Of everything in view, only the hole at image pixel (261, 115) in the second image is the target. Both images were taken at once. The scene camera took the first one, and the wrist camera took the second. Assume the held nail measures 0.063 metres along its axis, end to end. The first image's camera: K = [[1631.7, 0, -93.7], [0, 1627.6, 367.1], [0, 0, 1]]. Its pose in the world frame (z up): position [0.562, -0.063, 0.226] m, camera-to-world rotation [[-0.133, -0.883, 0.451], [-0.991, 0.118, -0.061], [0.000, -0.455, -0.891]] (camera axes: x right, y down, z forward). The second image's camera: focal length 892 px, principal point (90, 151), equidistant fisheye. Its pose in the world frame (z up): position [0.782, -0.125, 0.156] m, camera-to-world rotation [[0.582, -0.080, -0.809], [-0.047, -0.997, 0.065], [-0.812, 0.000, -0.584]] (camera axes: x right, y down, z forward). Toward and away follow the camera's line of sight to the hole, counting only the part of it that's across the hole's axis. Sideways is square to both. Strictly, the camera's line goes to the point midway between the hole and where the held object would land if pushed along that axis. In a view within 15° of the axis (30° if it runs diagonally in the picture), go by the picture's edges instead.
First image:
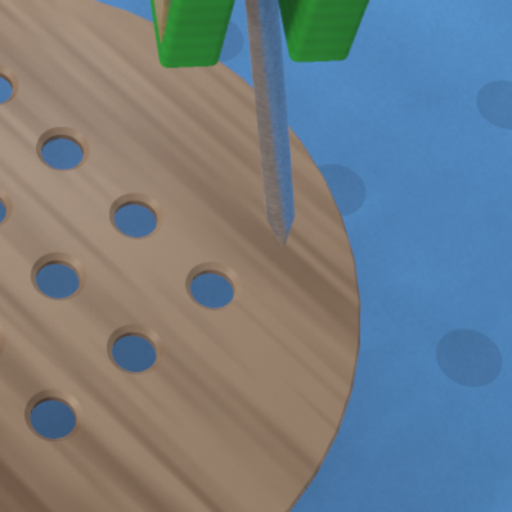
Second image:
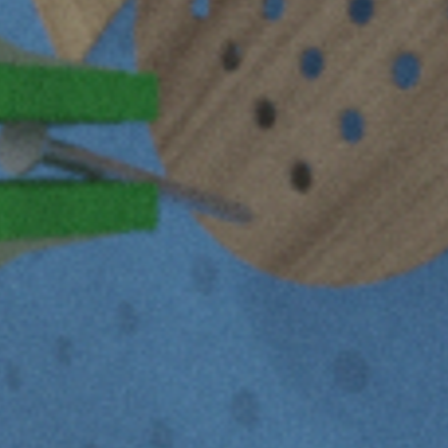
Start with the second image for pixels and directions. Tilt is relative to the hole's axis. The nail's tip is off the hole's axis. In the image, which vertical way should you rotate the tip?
Up
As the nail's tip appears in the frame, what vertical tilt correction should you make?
Tip tilted up
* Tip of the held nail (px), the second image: (256, 219)
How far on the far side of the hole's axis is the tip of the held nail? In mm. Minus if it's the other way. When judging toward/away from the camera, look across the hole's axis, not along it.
-9
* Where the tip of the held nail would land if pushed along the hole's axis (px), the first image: (266, 286)
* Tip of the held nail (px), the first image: (283, 245)
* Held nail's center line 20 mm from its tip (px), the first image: (273, 135)
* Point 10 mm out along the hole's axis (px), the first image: (144, 314)
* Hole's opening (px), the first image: (135, 349)
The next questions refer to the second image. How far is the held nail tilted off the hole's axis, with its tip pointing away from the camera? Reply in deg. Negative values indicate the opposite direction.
15
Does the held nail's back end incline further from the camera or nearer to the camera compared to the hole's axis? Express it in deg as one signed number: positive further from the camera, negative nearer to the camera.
-15
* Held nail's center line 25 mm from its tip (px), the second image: (181, 194)
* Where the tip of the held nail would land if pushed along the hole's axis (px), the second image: (295, 216)
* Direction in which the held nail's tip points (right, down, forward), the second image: [0.62, 0.22, 0.75]
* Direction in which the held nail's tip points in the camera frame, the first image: [0.23, 0.64, 0.74]
